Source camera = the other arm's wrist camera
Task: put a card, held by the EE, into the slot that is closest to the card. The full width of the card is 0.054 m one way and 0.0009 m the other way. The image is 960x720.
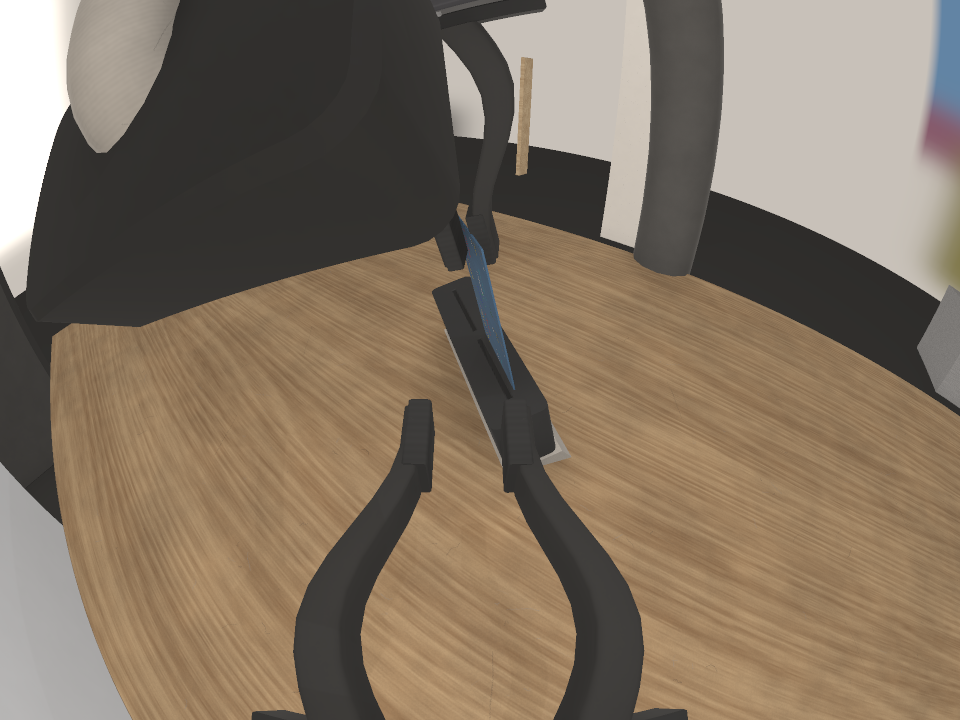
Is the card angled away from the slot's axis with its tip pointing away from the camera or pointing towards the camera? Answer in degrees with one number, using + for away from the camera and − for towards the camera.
0
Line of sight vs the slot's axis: 46°

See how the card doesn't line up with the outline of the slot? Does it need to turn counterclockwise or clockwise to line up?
counterclockwise
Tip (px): (499, 359)

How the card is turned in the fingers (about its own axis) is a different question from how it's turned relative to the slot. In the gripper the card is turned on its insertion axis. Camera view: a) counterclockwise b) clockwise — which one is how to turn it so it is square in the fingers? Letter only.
b
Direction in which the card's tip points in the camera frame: [0.21, 0.71, 0.67]

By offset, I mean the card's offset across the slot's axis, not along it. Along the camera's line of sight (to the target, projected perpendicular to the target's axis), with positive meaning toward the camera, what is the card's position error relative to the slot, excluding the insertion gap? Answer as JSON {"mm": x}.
{"mm": -2.4}

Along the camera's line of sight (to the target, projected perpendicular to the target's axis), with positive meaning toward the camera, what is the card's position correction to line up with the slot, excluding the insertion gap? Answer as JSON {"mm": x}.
{"mm": 2.4}
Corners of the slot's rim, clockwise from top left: (477, 339), (480, 337), (512, 397), (507, 398)
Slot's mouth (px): (493, 365)

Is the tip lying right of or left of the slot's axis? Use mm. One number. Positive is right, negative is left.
4.5

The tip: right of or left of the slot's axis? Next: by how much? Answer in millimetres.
4.5 mm right

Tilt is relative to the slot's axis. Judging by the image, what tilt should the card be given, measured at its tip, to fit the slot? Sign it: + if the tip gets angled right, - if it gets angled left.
2°
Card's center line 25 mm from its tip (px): (491, 326)
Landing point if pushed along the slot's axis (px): (499, 360)
